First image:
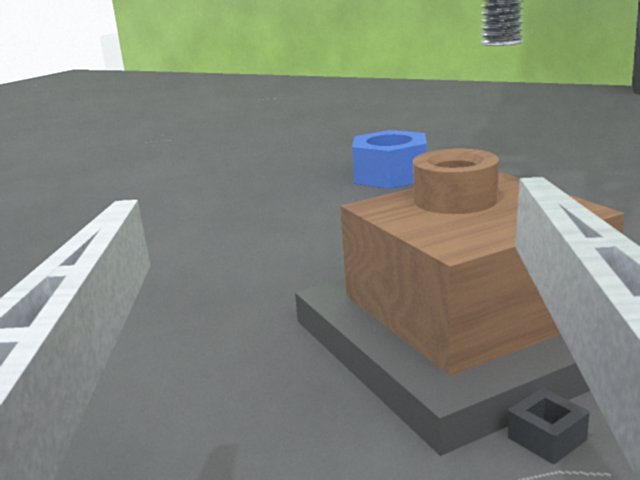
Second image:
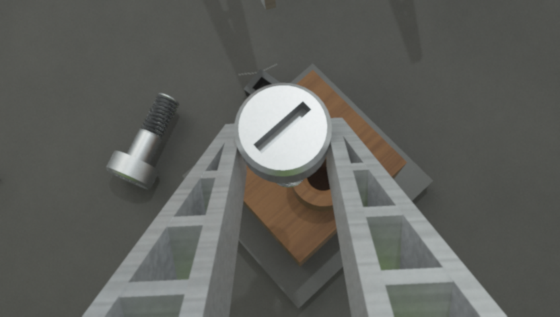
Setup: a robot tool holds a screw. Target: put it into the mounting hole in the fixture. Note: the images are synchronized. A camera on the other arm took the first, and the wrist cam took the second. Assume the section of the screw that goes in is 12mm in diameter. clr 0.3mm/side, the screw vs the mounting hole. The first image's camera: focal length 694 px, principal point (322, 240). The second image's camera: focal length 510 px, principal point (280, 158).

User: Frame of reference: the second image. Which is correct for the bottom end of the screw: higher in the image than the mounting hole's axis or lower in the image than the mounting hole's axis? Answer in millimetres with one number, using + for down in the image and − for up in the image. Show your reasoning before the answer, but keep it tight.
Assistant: Bottom at (288, 169), mounting hole at (323, 173)
Gap along the axis ≈ 32.2 mm
Pushed straight in, it lands at (290, 189)
Its miss has a component of 16.2 px down in the image
Scale that way ≈ 2.6 px/mm
Offset = 16.2 / 2.6 = 6.2 mm
So: 6.2
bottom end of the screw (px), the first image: (501, 43)
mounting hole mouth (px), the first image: (455, 159)
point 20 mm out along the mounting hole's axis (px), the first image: (455, 92)
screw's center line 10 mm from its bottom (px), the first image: (502, 6)
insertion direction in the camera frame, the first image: [0.07, 0.92, 0.38]
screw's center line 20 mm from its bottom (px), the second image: (285, 153)
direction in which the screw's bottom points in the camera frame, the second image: [0.04, 0.24, 0.97]
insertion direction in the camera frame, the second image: [0.04, 0.26, 0.97]
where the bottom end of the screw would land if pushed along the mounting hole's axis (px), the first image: (499, 153)
